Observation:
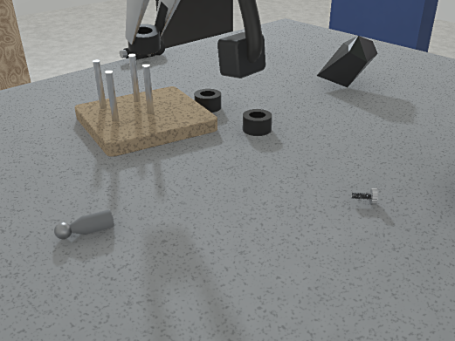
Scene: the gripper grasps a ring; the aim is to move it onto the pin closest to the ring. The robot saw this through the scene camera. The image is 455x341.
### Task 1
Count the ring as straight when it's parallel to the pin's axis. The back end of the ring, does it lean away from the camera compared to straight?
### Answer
No
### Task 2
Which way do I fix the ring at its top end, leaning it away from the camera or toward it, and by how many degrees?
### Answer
Away from the camera, 9°
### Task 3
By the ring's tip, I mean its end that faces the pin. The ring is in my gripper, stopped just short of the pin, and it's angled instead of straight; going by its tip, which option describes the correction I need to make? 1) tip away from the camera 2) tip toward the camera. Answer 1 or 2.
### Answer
2
